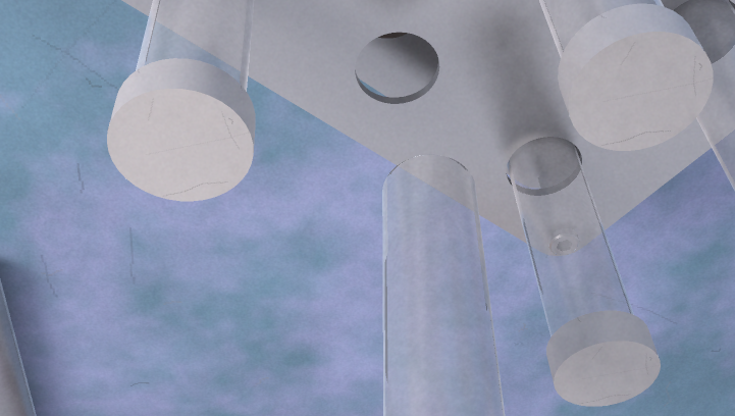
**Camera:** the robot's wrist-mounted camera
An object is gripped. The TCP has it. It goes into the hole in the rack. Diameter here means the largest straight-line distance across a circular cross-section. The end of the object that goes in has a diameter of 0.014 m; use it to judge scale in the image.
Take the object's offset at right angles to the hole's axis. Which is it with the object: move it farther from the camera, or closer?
Move it farther from the camera, 0.7 mm.
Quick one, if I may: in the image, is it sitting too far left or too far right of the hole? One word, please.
right
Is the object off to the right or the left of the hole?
It's off to the right.
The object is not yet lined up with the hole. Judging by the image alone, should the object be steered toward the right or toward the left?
Toward the left
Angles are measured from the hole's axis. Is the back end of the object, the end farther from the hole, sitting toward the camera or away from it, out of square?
Toward the camera
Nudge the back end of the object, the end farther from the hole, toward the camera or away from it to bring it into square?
Away from it
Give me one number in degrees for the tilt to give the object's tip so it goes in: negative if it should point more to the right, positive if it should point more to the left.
+3°
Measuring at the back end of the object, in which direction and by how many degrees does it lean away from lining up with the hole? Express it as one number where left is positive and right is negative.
+3°
